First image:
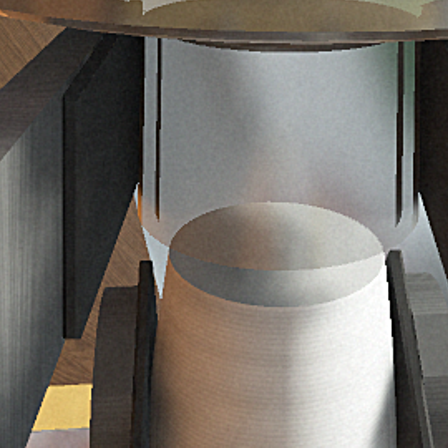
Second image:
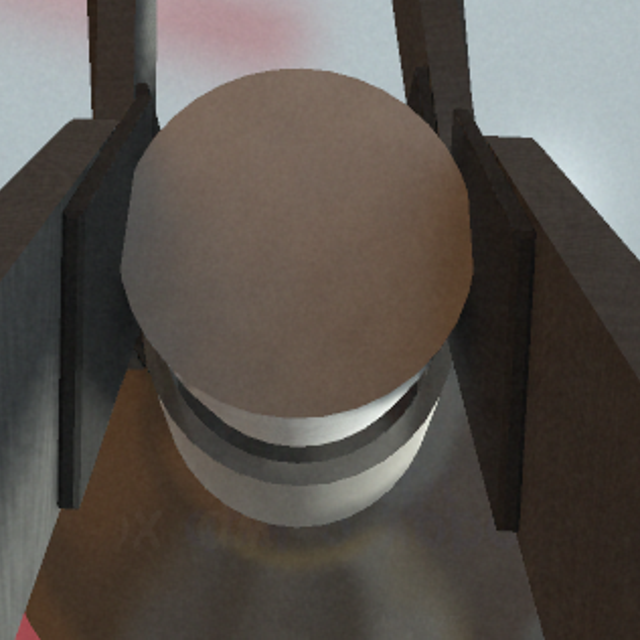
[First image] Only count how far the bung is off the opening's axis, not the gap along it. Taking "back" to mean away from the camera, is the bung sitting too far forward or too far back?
too far back
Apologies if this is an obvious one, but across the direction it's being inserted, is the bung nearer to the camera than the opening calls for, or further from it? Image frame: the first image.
further
